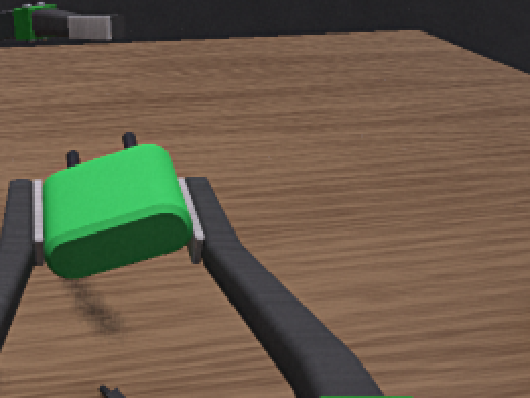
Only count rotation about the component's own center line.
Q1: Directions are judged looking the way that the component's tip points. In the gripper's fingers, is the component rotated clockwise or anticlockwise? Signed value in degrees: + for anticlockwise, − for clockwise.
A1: 20
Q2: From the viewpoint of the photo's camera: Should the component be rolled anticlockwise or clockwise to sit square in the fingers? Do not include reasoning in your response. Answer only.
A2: Clockwise
